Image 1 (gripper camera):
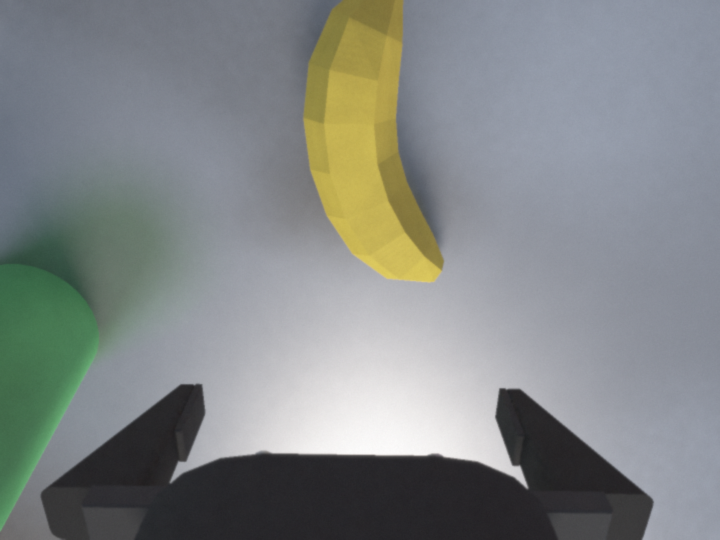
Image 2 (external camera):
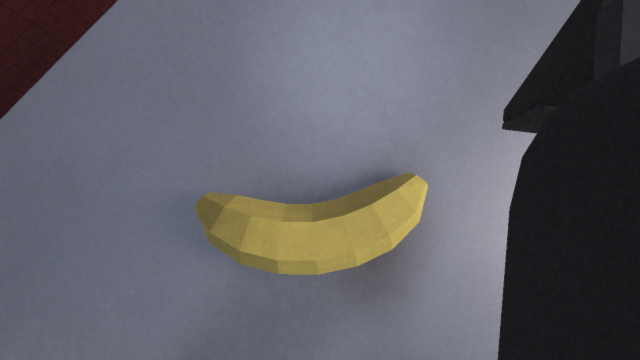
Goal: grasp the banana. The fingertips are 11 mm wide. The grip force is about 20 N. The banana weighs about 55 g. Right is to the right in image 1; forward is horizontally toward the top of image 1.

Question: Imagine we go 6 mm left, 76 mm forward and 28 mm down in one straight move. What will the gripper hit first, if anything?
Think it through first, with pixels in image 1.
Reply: Path of the gripper's tip: [350, 400] to [328, 119]
Height above the table: 77 mm to 48 mm
Nothing is in the way.
Answer: Nothing
